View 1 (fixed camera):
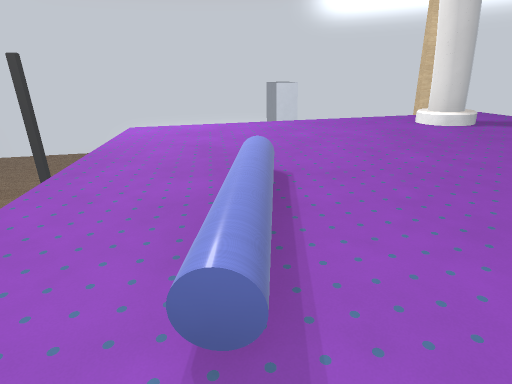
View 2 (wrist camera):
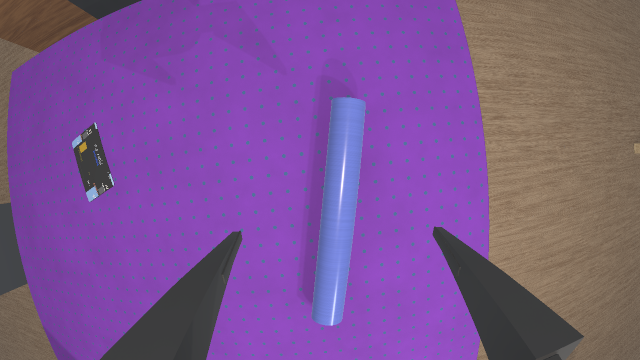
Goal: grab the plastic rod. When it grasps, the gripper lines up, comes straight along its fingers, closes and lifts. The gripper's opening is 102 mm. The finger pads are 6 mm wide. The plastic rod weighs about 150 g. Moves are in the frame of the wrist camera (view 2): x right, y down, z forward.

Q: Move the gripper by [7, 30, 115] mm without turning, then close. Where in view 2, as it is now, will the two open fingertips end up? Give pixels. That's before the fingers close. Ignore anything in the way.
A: [283, 242] and [391, 240]

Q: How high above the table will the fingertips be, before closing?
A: 17 mm

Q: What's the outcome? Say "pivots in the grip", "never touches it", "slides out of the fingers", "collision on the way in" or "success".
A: success

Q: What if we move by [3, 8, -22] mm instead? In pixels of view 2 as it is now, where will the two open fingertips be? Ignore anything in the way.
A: [236, 262] and [455, 255]

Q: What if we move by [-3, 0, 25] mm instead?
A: [247, 227] and [413, 224]

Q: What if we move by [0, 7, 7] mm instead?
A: [245, 244] and [427, 240]
